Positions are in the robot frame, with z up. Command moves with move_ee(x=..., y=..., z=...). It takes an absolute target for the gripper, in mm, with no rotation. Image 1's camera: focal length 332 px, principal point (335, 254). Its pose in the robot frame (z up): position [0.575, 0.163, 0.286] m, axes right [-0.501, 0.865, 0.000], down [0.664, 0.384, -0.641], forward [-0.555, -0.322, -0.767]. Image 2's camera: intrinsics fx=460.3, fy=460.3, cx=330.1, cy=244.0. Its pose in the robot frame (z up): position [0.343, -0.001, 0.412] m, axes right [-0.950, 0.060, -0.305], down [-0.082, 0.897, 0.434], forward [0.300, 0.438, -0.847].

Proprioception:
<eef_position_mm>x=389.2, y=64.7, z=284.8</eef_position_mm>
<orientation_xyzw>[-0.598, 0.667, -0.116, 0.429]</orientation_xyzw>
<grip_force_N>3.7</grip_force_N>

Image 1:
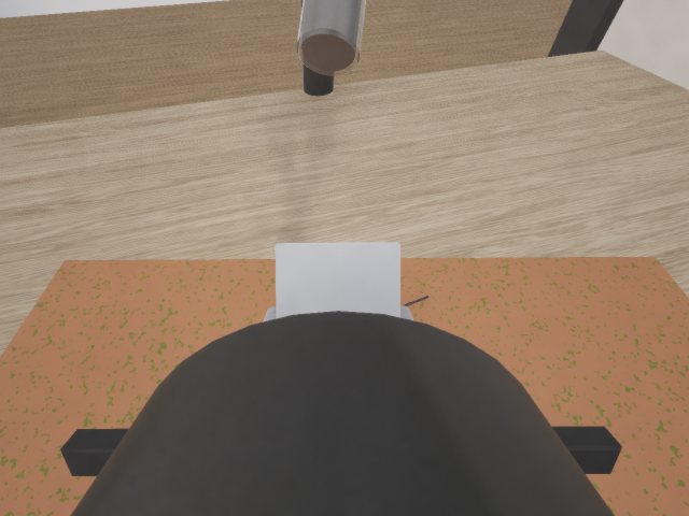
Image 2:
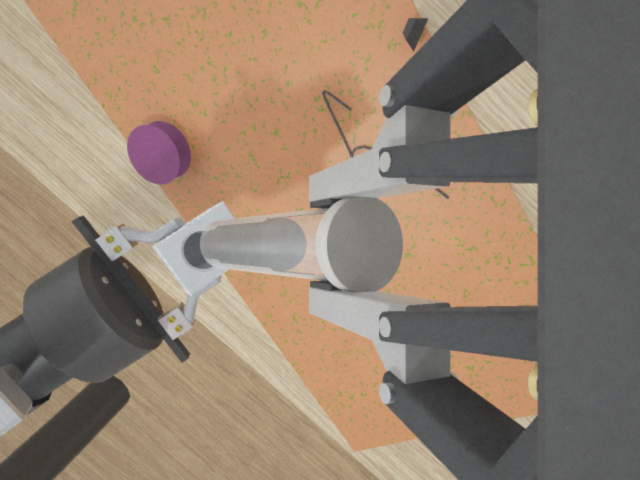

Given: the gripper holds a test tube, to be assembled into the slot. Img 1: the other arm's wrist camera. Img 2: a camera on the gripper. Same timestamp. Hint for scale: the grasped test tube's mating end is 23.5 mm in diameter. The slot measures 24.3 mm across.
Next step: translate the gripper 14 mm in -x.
move_ee(x=375.2, y=64.7, z=284.8)

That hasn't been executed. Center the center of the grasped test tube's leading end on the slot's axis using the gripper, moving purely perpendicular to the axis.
move_ee(x=388.8, y=67.6, z=286.1)
